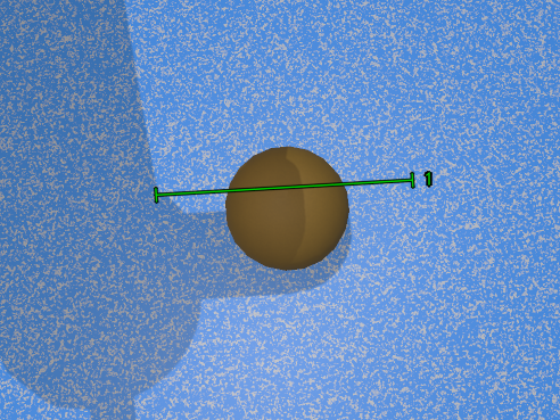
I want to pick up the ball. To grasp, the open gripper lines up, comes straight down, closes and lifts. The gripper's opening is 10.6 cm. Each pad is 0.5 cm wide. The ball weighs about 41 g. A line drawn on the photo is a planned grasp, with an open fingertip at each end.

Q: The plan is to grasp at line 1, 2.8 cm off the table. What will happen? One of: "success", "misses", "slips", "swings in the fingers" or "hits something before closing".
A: success
